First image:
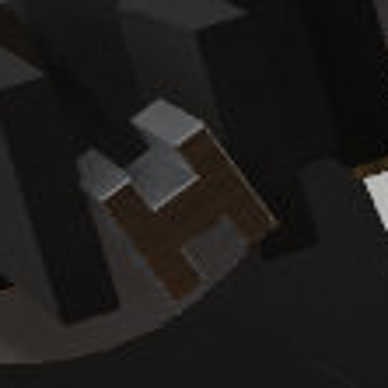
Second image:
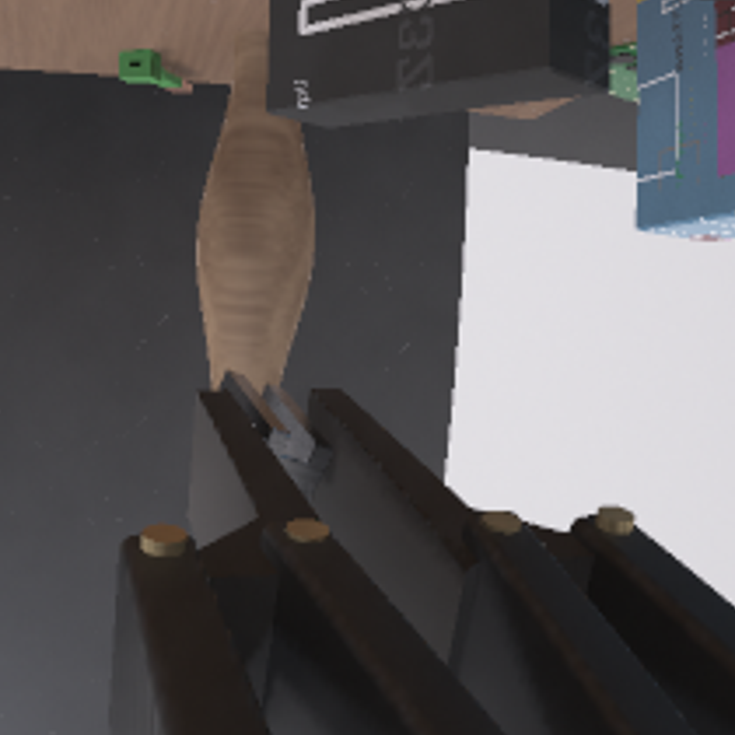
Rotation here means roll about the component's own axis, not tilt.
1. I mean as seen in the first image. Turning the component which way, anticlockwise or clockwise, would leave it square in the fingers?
Clockwise
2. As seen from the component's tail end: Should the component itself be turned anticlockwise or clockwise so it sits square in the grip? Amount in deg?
19 degrees anticlockwise
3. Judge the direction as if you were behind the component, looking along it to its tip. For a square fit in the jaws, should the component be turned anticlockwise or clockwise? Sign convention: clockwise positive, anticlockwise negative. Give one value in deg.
-19
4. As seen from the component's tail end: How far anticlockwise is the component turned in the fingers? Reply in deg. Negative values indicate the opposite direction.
-19
